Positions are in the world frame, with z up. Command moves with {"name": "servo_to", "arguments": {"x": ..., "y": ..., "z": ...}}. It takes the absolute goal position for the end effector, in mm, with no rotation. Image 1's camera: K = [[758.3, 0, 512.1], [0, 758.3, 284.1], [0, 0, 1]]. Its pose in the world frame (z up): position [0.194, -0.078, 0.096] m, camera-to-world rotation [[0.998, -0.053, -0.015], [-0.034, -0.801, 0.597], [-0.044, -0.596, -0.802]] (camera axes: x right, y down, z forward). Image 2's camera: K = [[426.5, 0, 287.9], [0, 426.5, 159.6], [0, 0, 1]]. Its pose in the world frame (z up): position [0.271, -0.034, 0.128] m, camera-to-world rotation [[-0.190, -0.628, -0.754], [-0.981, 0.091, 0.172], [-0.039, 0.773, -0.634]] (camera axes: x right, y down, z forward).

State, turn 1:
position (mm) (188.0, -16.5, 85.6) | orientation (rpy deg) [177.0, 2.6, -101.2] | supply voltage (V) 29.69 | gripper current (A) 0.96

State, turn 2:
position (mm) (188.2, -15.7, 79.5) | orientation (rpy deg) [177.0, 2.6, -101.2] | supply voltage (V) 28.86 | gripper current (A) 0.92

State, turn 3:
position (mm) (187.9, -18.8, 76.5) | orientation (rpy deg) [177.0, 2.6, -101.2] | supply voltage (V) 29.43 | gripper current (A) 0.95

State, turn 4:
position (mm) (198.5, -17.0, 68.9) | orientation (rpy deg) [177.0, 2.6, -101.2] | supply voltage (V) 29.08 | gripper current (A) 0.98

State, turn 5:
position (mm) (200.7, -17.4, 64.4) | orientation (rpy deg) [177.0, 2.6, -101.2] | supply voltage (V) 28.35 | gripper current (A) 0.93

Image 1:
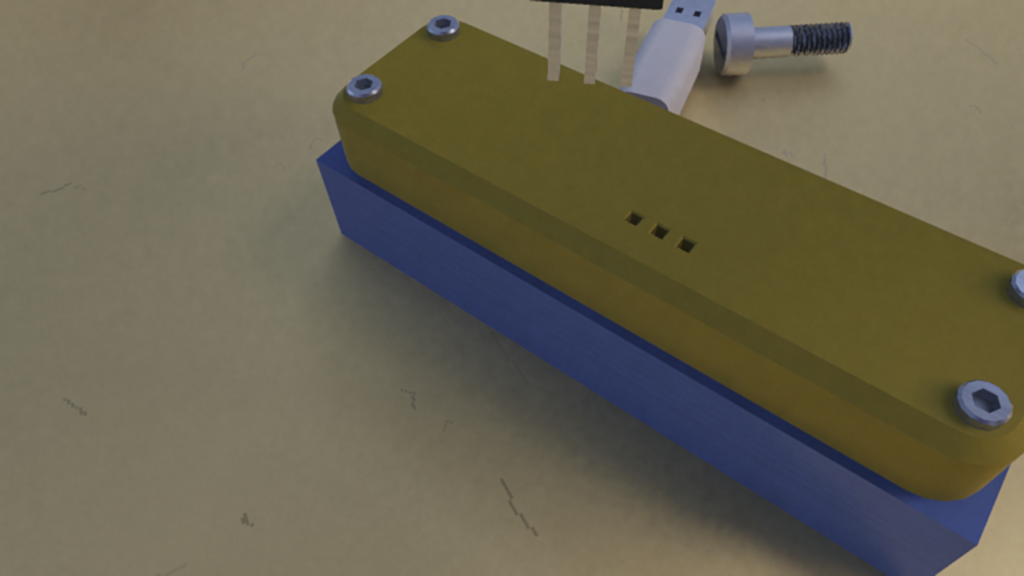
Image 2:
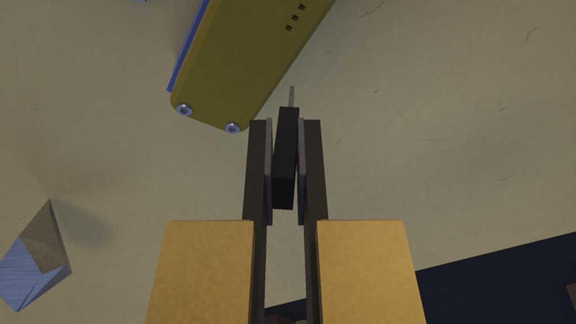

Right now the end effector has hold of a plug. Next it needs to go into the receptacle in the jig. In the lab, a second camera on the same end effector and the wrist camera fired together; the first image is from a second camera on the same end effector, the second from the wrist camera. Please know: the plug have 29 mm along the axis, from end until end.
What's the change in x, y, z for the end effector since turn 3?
(12.8, 1.4, -12.1)
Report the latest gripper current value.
0.93 A
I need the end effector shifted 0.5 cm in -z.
{"name": "servo_to", "arguments": {"x": 200.7, "y": -17.4, "z": 59.4}}
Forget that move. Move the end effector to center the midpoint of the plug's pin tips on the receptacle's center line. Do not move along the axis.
{"name": "servo_to", "arguments": {"x": 209.5, "y": -19.1, "z": 64.4}}
